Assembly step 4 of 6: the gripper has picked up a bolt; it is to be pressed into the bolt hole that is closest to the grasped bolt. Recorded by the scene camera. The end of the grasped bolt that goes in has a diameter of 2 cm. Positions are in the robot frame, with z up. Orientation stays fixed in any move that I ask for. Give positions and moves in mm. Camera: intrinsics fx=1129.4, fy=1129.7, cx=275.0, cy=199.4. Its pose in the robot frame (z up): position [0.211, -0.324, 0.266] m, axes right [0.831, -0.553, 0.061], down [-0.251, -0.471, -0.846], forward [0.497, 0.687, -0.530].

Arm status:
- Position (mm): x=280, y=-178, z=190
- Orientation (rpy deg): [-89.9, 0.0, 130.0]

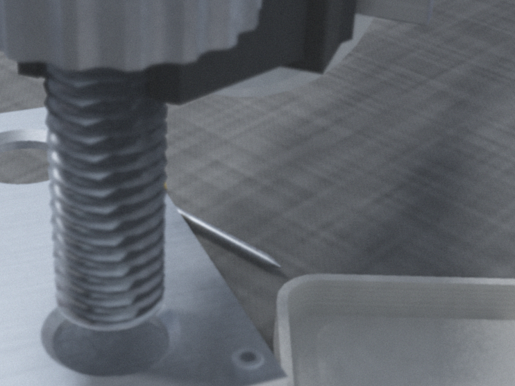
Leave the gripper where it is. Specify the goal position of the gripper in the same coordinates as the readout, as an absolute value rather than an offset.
x=280, y=-178, z=190
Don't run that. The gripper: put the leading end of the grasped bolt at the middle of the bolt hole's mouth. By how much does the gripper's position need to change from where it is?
x=0, y=0, z=-7
